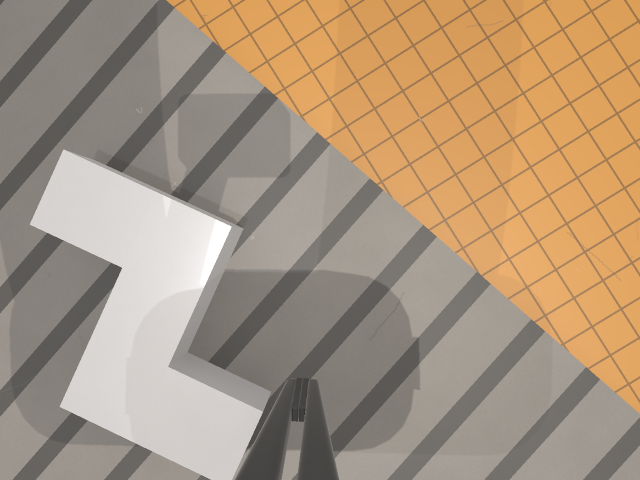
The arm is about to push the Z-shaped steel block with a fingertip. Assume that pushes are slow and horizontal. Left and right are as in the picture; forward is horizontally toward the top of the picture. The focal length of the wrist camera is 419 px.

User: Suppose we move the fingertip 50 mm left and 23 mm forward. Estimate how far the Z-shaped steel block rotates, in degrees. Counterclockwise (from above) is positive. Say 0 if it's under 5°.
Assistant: 0
